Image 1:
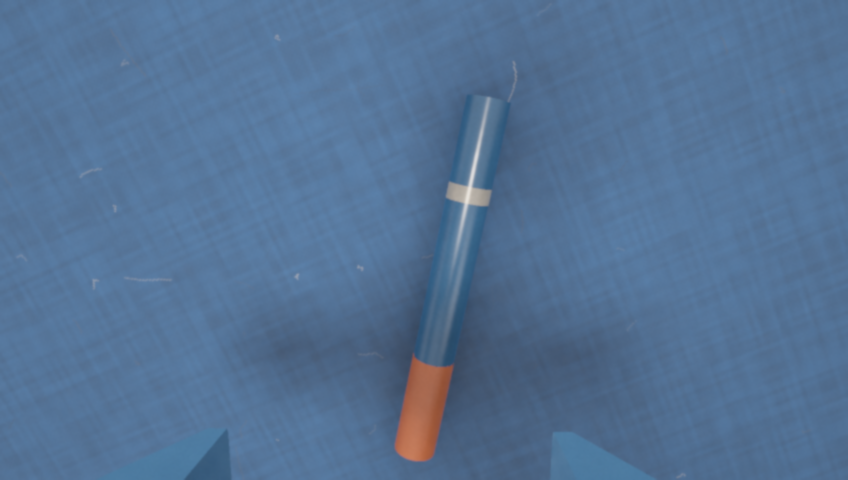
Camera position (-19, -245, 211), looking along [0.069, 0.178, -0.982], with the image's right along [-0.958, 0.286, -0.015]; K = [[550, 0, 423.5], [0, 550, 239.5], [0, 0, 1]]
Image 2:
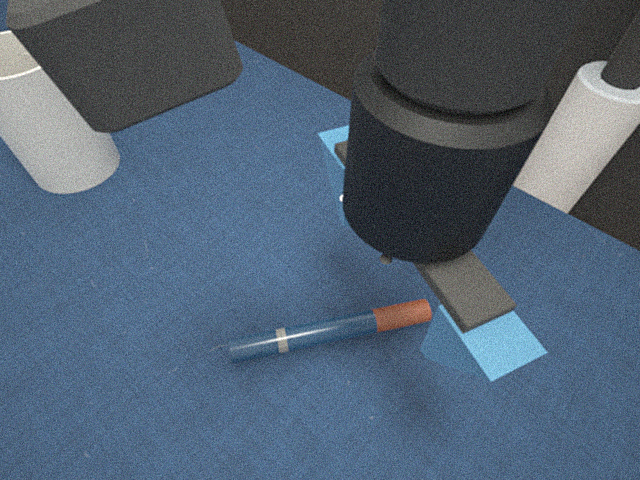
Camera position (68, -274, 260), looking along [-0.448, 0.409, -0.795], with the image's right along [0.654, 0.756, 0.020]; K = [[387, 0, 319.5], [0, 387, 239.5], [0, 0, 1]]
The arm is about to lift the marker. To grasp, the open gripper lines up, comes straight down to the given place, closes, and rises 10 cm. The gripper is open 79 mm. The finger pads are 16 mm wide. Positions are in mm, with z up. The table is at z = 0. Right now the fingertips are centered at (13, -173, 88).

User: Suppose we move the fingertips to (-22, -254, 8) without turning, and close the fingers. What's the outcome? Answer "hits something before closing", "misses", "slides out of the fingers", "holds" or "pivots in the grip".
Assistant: holds

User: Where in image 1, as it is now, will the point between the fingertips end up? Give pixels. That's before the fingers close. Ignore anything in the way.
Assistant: (433, 106)

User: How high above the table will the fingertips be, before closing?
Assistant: 8 mm
